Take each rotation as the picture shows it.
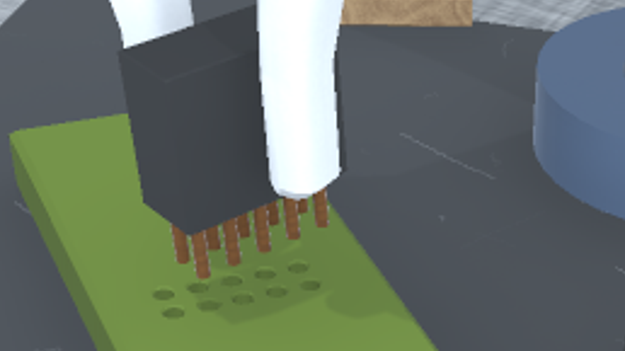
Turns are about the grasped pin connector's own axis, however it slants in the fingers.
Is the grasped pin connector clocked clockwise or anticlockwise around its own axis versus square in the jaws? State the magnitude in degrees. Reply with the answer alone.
clockwise, 20°
